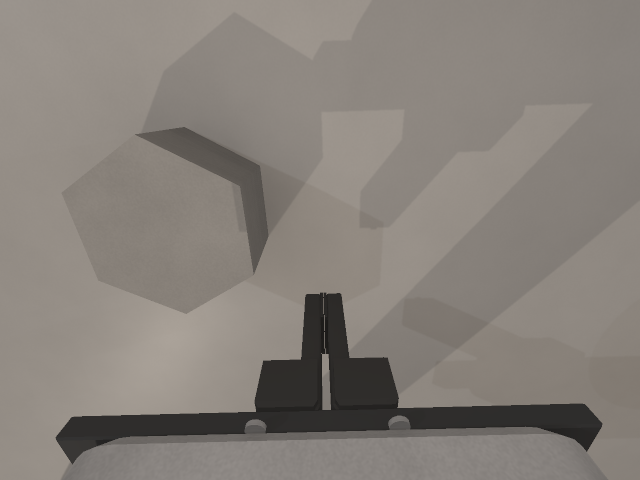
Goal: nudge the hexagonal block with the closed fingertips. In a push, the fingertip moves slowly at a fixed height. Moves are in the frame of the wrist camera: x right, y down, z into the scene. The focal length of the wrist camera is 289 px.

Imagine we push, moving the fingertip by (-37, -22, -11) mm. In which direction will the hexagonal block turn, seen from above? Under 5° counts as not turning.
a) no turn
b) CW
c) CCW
a

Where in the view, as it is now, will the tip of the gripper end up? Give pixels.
(229, 260)

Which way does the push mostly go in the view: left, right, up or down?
left

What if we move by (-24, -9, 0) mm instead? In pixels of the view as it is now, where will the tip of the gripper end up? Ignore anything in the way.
(267, 289)
